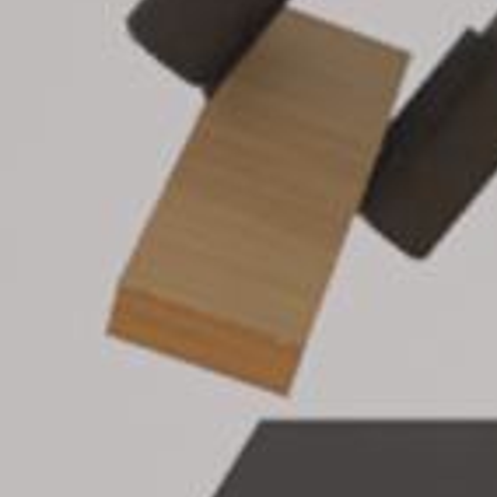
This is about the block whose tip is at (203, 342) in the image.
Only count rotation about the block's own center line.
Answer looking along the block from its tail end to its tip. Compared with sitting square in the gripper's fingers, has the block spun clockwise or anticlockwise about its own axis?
clockwise
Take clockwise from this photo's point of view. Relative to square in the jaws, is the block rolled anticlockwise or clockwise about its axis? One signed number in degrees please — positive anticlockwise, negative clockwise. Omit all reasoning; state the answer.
23
